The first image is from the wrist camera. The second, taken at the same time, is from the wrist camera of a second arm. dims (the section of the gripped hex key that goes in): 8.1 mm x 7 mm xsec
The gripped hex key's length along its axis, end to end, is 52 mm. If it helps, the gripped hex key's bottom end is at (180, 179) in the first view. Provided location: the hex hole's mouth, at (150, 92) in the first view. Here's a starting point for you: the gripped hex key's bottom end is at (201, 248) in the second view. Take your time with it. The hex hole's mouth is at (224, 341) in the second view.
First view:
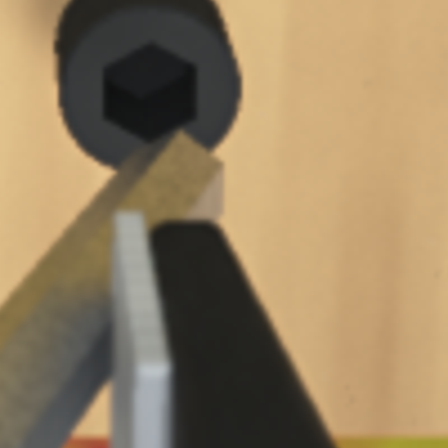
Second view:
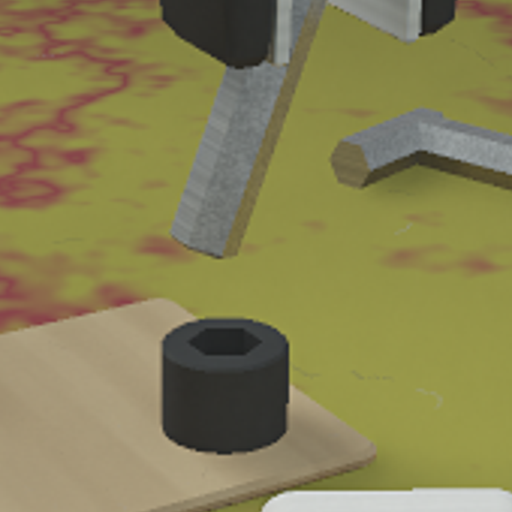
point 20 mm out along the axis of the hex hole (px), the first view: (171, 198)
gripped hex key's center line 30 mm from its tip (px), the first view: (39, 361)
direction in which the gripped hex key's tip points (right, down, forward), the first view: [0.34, -0.20, 0.92]
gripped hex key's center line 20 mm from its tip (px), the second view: (260, 79)
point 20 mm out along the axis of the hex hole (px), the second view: (224, 177)
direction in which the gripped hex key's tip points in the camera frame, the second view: [-0.32, 0.90, 0.29]
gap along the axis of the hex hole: 11.0 mm
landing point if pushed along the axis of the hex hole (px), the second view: (202, 336)
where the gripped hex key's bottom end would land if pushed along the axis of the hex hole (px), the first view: (168, 122)

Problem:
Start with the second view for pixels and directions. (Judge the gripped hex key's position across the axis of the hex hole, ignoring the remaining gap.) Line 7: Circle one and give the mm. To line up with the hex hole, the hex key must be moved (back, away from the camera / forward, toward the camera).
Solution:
Forward, toward the camera, 1.5 mm

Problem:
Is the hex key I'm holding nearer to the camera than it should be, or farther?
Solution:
It's farther than it should be.

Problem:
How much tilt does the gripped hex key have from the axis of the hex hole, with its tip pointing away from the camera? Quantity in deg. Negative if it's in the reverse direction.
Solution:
-10

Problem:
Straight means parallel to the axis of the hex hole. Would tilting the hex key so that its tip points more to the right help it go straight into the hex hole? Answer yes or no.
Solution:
yes

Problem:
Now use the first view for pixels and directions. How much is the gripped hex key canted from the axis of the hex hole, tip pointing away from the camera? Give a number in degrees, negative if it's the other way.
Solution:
6

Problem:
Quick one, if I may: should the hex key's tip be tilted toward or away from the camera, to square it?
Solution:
Toward
